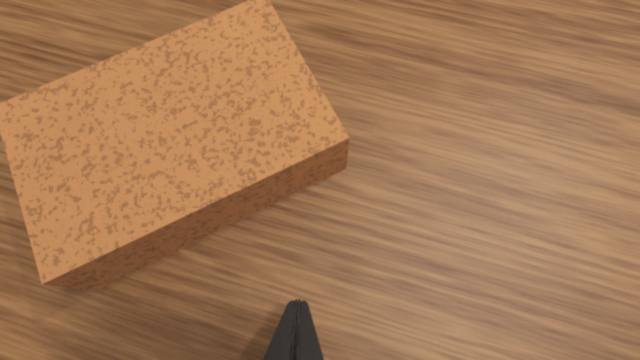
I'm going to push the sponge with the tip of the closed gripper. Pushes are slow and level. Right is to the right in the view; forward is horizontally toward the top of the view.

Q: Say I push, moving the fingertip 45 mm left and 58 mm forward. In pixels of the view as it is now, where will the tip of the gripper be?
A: (180, 144)

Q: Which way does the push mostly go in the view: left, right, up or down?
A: up

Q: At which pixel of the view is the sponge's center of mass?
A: (181, 139)

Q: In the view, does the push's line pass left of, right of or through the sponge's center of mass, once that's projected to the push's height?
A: Through it

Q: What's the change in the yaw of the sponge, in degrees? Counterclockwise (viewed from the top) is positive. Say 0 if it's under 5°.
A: 0

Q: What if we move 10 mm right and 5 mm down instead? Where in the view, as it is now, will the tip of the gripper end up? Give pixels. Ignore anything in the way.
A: (329, 307)

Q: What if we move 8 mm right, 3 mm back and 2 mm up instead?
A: (324, 317)

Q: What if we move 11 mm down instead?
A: (300, 308)
